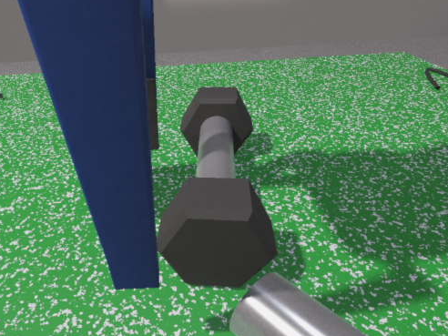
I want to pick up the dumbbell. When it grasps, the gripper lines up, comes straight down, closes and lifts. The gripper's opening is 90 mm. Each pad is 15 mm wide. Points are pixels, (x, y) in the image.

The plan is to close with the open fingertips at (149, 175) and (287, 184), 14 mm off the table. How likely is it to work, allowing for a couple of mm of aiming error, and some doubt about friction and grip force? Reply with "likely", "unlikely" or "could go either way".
likely
